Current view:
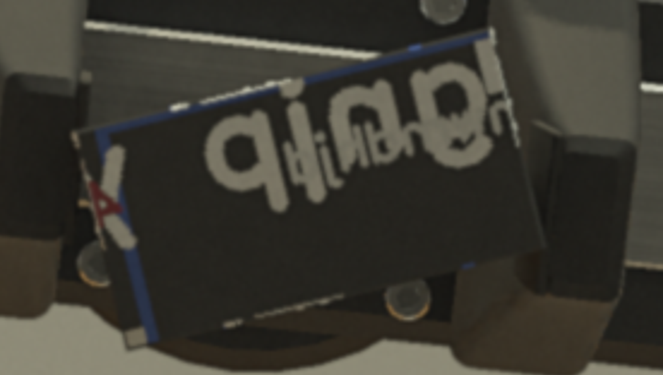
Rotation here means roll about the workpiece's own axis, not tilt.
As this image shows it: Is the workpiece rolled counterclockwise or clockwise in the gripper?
counterclockwise
